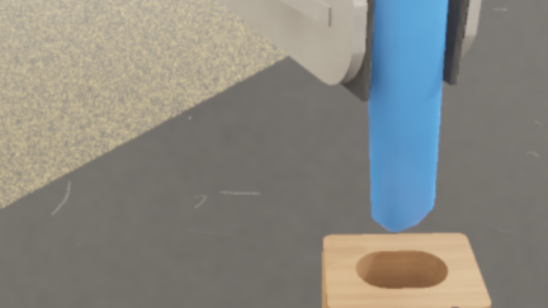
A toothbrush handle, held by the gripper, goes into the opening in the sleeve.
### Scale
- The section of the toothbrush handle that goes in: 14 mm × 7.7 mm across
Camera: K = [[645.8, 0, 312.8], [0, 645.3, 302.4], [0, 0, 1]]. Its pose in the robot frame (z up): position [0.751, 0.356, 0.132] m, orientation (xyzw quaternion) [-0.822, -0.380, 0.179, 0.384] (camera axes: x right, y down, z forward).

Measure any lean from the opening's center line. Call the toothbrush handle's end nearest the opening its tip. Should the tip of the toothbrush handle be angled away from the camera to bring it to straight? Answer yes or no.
no
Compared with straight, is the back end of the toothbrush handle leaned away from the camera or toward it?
Toward the camera
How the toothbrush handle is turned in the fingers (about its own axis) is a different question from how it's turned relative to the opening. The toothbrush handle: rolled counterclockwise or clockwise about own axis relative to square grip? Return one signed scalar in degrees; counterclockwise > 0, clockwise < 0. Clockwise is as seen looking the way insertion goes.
1
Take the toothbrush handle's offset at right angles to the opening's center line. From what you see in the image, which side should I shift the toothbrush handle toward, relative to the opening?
The right
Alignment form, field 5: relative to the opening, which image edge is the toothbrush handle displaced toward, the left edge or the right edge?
Left edge
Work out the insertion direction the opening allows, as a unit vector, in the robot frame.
[0.00, 0.00, -1.00]
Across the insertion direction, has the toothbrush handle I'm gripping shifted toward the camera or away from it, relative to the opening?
It has shifted away from the camera.
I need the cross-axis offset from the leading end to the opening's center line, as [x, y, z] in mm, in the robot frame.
[6.1, -5.7, 0.0]
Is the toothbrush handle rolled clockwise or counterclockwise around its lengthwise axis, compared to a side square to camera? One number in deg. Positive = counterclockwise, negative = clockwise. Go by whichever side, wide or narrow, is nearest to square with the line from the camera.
30
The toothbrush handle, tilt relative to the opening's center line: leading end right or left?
Right
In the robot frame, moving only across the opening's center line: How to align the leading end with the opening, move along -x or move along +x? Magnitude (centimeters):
0.6 cm +x
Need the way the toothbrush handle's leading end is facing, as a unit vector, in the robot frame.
[-0.08, 0.18, -0.98]
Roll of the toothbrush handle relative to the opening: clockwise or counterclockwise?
Counterclockwise
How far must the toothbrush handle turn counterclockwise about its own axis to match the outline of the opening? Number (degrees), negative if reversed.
-22
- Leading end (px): (402, 221)
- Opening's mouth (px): (401, 268)
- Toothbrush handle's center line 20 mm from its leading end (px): (403, 147)
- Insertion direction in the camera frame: [0.00, 0.77, 0.64]
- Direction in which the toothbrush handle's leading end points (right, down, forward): [0.09, 0.64, 0.77]
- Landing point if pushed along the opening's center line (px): (399, 246)
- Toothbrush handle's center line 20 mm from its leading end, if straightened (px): (410, 137)
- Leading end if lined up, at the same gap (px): (404, 243)
